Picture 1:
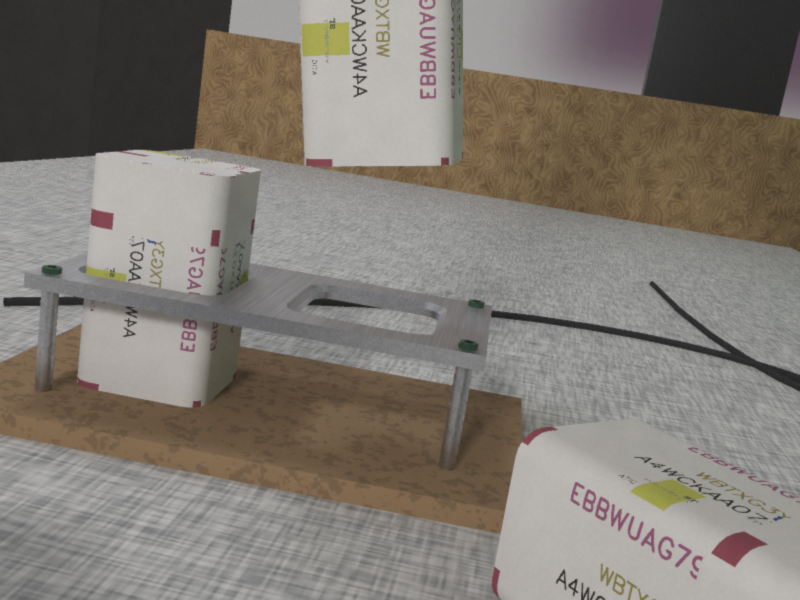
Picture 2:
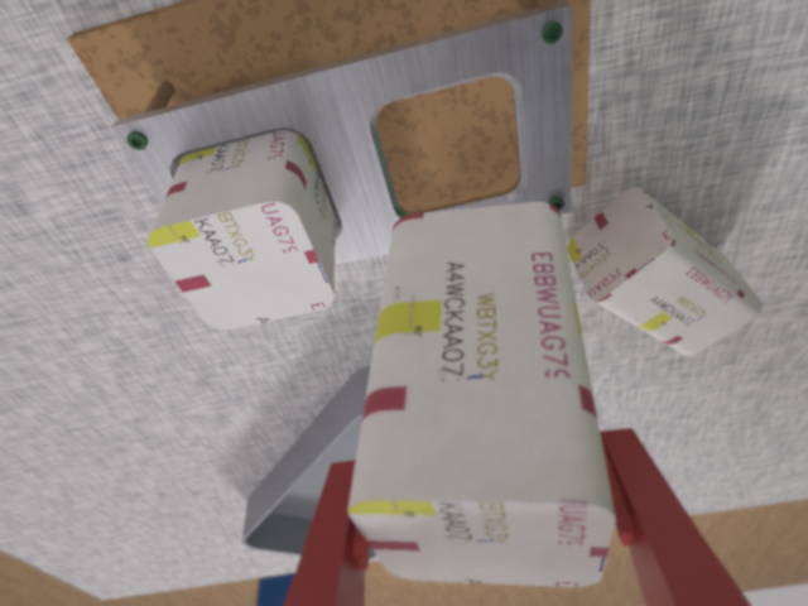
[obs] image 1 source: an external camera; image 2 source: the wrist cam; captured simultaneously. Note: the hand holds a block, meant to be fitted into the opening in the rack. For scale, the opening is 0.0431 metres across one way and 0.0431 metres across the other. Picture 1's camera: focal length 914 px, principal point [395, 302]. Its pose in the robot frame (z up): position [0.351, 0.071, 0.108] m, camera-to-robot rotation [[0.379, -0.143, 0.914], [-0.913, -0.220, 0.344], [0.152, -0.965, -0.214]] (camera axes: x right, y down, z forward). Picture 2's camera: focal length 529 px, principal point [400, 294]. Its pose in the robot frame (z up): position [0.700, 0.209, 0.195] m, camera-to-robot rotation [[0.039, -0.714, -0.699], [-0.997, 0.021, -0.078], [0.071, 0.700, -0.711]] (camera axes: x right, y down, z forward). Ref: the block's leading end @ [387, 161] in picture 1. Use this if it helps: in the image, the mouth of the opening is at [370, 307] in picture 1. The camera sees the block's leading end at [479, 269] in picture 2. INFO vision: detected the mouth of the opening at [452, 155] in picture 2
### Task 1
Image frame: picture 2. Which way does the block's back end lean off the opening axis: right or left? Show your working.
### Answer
Leading end at [479, 269]
50 mm back along its center line: [482, 437]
If it were straight, that would be at [522, 432]
The difference has a component of 40.9 px left
At about 4.87 px/mm, that's 40.9 / 4.87 = 8.4 mm
Its back end leans asin(8.4 / 50) = 10° that way, so its leading end points right
=> Left

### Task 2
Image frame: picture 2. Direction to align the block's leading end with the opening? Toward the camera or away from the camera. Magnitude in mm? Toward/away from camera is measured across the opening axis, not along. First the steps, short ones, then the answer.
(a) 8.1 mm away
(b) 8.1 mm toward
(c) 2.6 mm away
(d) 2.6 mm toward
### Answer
Picture 2: leading end at [479, 269], opening at [452, 155]
Picture 1: leading end at [387, 161], opening at [370, 307]
Let g be the gap along the axis, d the offset away from picture 2's camera, and s the offset to the right in picture 2
s ≈ -1.2 mm
In picture 2 it looks 31.1 mm out along the axis: 0.52 g + 0.85 d + 0.01 s = 31.1
In picture 1 it looks 43.5 mm out along the axis: 0.97 g - 0.22 d - 0.01 s = 43.5
Solving: g = 46.7 mm, d = 8.1 mm
=> b

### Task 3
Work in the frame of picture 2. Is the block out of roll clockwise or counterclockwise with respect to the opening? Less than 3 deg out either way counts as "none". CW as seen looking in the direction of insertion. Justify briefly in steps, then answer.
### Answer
Across its leading end, its midline runs from [403, 275] to [560, 263]
Matched to the opening, that would run from [403, 277] to [560, 262]
So it's rolled about 2° clockwise
=> none

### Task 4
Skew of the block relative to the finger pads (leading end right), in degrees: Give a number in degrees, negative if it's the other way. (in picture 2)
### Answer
7

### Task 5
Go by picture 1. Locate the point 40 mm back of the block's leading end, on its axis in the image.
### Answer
[384, 21]

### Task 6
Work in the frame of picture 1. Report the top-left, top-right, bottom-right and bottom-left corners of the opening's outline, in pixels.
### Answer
[288, 309], [318, 283], [442, 305], [431, 335]

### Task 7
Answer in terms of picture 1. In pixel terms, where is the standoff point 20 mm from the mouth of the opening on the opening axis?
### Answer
[379, 245]

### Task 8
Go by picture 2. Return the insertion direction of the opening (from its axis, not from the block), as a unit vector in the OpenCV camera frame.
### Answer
[-0.07, -0.70, 0.71]

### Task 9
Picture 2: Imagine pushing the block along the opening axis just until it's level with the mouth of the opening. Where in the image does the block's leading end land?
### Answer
[455, 177]

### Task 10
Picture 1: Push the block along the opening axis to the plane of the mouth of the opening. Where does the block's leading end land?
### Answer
[364, 312]

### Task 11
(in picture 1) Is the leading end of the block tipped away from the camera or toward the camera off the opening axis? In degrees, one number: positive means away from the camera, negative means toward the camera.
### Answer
-1

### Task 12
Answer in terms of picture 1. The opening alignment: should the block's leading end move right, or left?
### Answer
Right
